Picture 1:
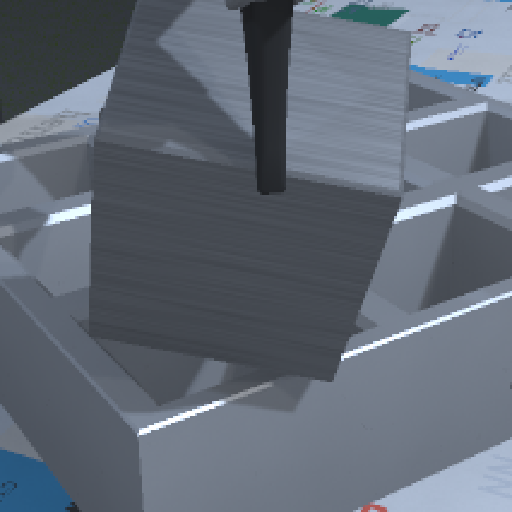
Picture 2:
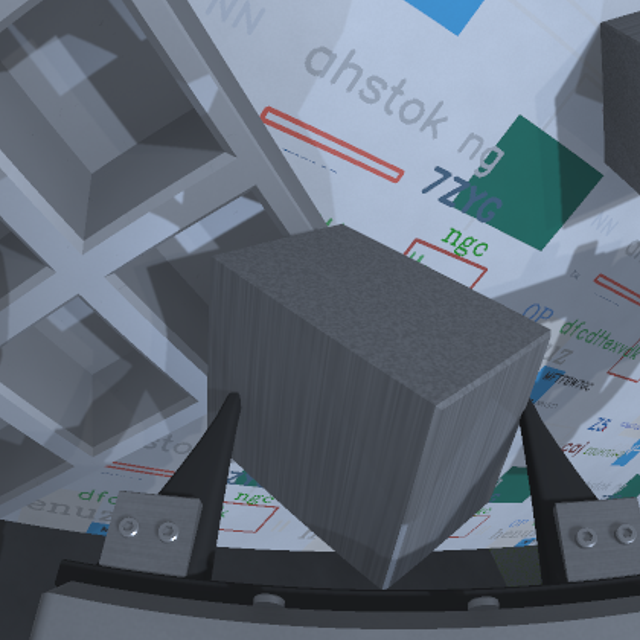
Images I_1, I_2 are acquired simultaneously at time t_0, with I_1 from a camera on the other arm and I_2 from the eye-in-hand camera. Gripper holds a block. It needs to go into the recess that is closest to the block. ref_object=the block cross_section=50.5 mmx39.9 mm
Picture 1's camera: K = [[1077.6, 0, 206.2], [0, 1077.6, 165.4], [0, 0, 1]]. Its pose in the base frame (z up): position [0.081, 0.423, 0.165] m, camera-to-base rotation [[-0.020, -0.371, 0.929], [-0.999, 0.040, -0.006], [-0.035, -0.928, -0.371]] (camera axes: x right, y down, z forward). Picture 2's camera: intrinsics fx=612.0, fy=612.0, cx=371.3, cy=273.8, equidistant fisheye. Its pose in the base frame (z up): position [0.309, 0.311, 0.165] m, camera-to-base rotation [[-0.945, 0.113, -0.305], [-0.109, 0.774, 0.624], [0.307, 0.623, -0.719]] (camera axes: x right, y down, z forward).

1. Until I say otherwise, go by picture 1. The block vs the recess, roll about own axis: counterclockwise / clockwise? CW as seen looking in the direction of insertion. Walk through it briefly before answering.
Across its leading end, its midline runs from [113, 260] to [335, 302]
Matched to the recess, that would run from [122, 324] to [317, 241]
So it's rolled about 39° clockwise
So: clockwise
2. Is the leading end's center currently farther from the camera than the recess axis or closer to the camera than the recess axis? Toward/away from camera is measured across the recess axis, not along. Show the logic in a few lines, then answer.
Picture 1: leading end at [223, 281], recess at [219, 318]
Picture 2: leading end at [271, 328], recess at [235, 300]
Let g be the gap along the axis, d the offset away from picture 1's camera, and s the offset to the right in picture 1
s ≈ 1.2 mm
In picture 1 it looks 7.9 mm out along the axis: 0.87 g + 0.5 d = 7.9
In picture 2 it looks 7.4 mm across the axis (right is positive): -0.99 d + 0.14 s = 7.4
Solving: g = 13.3 mm, d = -7.3 mm
So: closer
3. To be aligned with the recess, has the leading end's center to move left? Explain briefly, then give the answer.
Leading end at [223, 281], recess at [219, 318]
Gap along the axis ≈ 13.4 mm
Pushed straight in, it lands at [225, 335]
Its miss has a component of 5.6 px right
Scale that way ≈ 4.47 px/mm
Offset = 5.6 / 4.47 = 1.3 mm
So: yes
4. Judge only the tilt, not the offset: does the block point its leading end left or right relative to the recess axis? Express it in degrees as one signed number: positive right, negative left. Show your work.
Leading end at [223, 281]
30 mm back along its center line: [240, 195]
If it were straight, that would be at [219, 152]
The difference has a component of 19.0 px right
At about 4.99 px/mm, that's 19.0 / 4.99 = 3.8 mm
Its tail end leans asin(3.8 / 30) = 7° that way, so its leading end points left
So: -7
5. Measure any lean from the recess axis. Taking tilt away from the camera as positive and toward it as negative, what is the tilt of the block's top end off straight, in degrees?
-28°
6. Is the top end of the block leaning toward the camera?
Yes
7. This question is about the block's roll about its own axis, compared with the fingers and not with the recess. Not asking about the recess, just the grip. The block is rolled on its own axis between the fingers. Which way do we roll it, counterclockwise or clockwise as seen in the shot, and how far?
Counterclockwise, 13°
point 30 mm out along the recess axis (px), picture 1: [215, 197]
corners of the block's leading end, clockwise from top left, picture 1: [131, 193], [342, 233], [327, 380], [92, 335]
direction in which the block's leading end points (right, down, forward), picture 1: [-0.10, 0.64, 0.76]
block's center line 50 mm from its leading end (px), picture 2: [424, 435]
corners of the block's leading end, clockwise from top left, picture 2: [211, 257], [337, 225], [315, 380], [208, 429]
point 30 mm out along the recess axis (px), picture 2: [254, 385]
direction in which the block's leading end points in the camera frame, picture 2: [-0.73, -0.40, 0.56]
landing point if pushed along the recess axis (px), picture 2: [261, 294]
